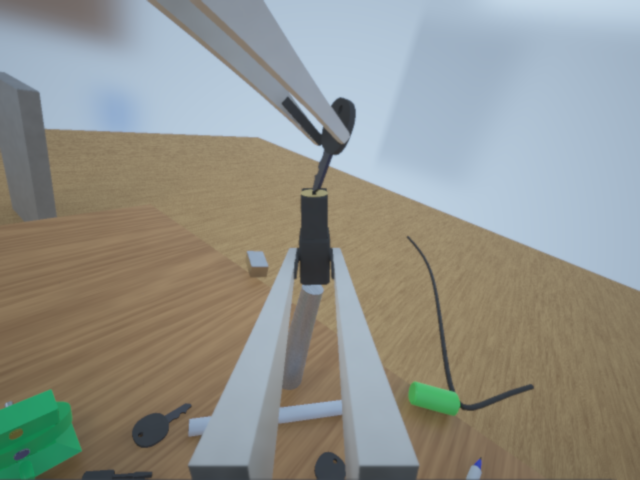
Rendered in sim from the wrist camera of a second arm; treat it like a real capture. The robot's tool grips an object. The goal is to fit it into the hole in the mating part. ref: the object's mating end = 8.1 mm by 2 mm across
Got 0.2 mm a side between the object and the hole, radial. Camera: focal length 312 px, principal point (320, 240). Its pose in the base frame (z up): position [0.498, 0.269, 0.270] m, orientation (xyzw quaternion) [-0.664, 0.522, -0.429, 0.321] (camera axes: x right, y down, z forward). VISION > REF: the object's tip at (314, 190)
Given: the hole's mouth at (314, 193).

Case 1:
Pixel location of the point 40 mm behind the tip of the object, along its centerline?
(342, 112)
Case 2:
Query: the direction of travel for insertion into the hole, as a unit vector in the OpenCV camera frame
[0.00, 0.91, 0.41]
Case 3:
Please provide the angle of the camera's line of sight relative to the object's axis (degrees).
70 degrees
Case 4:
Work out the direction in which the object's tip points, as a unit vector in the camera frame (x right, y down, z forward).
[-0.33, 0.82, 0.46]
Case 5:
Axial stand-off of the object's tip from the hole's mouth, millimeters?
1.2 mm
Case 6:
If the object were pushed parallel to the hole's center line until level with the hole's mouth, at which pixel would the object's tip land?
(314, 193)
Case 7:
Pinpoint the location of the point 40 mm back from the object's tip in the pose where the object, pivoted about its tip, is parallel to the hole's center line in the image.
(313, 106)
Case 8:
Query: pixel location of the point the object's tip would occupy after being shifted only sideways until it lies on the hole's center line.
(314, 190)
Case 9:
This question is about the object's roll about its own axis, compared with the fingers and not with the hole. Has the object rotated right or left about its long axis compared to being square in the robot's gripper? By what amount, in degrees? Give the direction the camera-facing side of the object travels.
Can't tell exactly from this view: probably between 15 degrees left and 15 degrees right. I'd look again from closer, or from another side.
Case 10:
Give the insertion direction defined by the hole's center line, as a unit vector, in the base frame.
[-0.01, -0.24, -0.97]
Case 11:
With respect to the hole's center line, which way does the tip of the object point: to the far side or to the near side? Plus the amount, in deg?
Far side, 6 degrees
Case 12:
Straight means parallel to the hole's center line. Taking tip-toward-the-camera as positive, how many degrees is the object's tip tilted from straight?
-6 degrees
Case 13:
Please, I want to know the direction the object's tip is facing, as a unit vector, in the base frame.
[0.05, 0.10, -0.99]
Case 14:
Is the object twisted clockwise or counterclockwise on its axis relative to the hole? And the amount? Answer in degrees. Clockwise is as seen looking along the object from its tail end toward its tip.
Hard to tell from this view: somewhere between 12 degrees counterclockwise and 42 degrees counterclockwise. I'd look again from closer, or from another side.
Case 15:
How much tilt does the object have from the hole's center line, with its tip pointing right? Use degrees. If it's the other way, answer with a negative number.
-19
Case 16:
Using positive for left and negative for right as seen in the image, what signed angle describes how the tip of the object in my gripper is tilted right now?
19°
